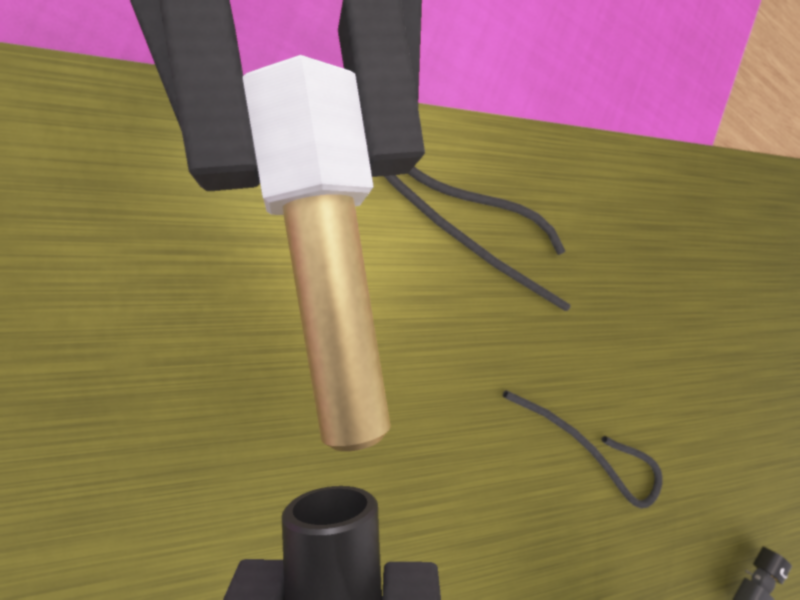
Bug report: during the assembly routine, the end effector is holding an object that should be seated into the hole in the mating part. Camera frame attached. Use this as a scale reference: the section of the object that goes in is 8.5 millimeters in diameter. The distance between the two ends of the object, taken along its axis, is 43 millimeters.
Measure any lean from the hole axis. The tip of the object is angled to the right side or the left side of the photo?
It is angled to the right side.

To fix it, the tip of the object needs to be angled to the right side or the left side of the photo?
It needs to be angled to the left side.

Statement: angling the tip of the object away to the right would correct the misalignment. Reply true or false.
false

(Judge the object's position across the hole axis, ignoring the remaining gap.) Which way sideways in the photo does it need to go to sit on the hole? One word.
left

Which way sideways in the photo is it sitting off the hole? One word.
right

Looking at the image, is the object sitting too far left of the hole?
No
